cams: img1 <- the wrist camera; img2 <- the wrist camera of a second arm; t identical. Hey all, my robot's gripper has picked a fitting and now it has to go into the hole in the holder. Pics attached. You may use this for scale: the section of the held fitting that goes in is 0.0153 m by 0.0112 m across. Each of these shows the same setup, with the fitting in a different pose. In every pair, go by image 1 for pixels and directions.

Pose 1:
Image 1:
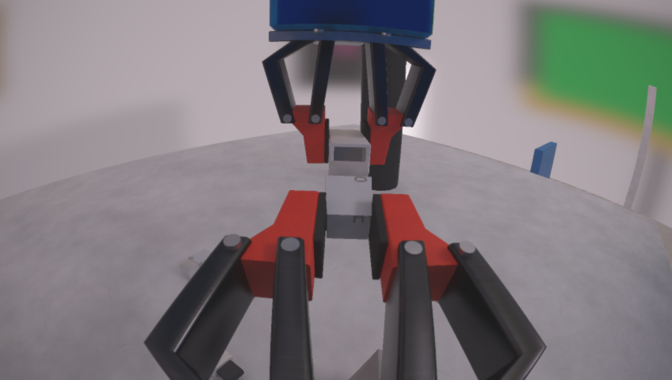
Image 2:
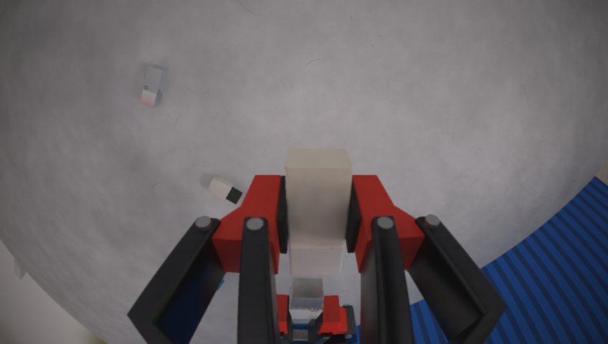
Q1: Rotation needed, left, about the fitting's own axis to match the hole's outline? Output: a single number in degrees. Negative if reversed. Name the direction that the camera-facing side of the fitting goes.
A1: 0
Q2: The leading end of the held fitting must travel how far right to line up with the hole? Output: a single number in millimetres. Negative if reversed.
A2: +3
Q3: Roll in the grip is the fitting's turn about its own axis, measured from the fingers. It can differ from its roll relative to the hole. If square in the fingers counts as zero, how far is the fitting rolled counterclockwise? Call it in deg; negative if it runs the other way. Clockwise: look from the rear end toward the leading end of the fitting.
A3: 0
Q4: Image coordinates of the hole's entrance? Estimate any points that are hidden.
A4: (349, 159)

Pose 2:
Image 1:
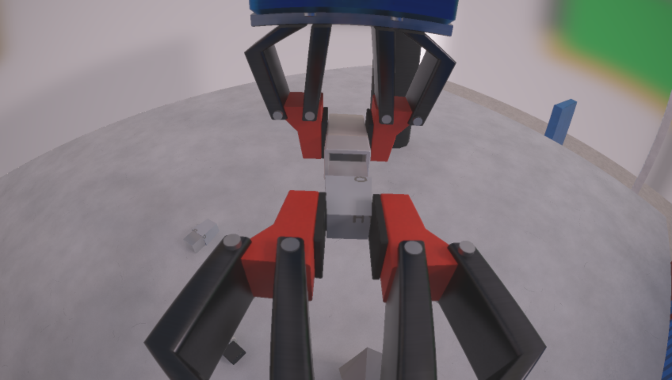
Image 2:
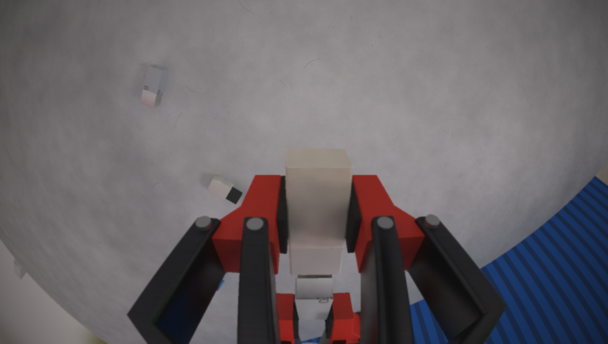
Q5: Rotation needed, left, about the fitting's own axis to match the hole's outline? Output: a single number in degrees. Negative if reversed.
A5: 0
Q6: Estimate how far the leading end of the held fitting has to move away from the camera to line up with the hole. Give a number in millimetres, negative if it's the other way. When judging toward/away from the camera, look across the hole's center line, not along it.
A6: 0
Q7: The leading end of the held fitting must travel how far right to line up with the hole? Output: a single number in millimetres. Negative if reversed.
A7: 0
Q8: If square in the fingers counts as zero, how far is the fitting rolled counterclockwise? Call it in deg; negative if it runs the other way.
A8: 0
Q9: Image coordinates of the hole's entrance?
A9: (346, 166)

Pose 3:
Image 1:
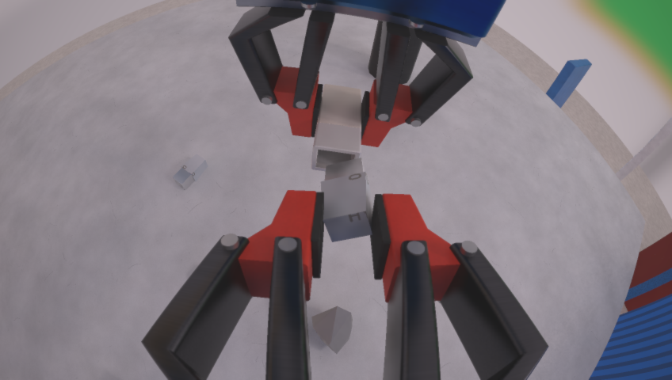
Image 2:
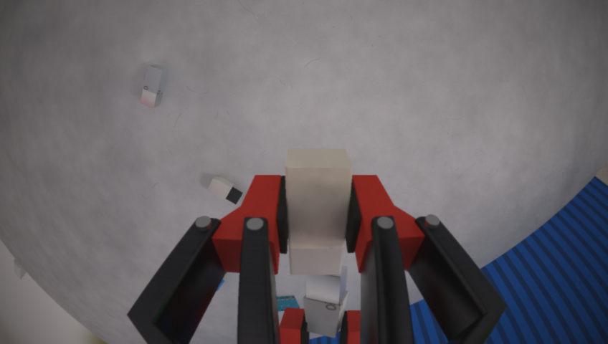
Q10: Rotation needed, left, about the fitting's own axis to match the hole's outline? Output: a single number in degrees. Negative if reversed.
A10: -24
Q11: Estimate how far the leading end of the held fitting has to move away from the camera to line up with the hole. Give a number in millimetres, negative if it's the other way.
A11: -1
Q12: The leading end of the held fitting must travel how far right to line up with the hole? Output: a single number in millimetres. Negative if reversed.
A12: -6
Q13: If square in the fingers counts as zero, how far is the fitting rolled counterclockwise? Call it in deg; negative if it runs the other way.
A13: +17
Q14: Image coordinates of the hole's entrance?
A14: (334, 161)

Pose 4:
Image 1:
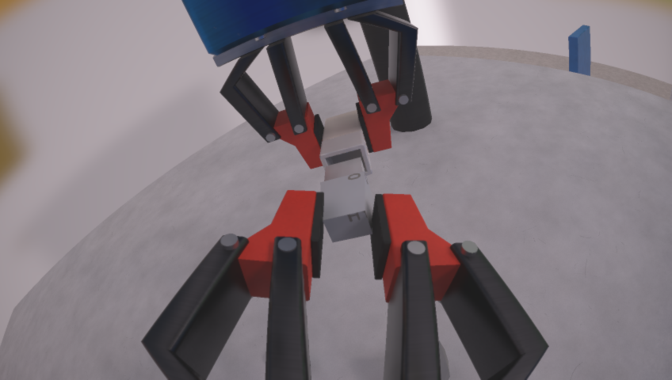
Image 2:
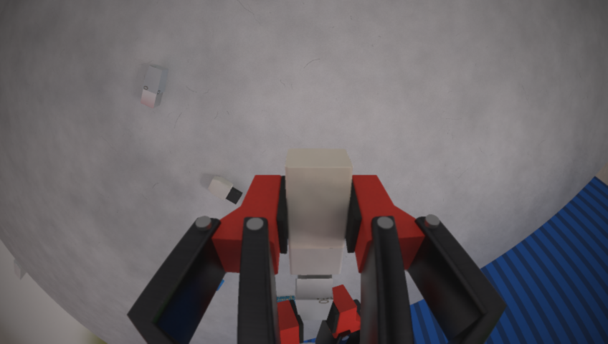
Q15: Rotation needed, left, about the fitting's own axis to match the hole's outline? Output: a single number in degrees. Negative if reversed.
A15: 0
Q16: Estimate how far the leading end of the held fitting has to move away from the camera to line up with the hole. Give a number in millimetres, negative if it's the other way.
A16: 0
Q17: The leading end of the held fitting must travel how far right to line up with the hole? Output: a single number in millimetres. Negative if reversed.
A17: 0
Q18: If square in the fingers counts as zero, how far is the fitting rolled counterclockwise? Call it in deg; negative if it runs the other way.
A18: +19
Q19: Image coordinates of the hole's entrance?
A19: (346, 165)
